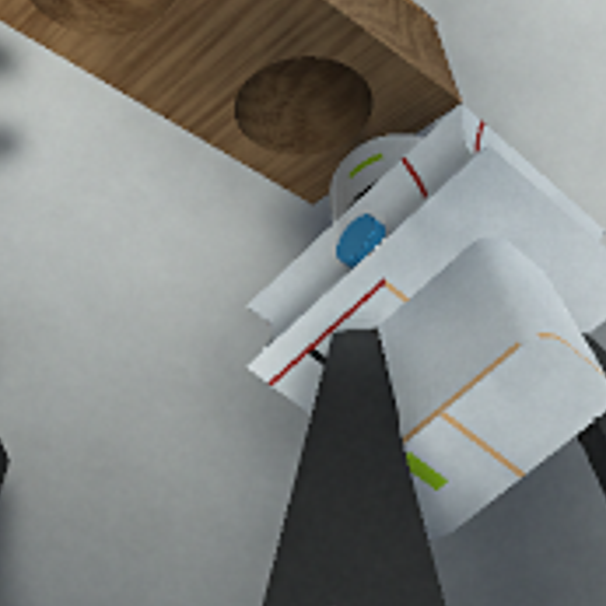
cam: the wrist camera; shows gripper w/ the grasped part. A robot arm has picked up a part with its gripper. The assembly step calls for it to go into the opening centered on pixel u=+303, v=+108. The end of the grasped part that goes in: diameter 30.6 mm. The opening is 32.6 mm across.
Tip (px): (395, 192)
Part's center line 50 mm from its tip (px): (451, 348)
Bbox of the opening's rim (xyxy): [234, 56, 372, 155]
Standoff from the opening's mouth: 16.5 mm
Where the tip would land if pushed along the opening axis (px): (383, 138)
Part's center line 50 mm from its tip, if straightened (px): (445, 418)
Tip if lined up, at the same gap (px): (309, 162)
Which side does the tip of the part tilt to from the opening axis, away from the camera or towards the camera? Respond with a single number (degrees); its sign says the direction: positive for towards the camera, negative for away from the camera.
-20
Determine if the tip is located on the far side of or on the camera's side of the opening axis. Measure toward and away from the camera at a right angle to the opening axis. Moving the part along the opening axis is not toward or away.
Far side
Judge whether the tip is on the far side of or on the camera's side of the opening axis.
Far side
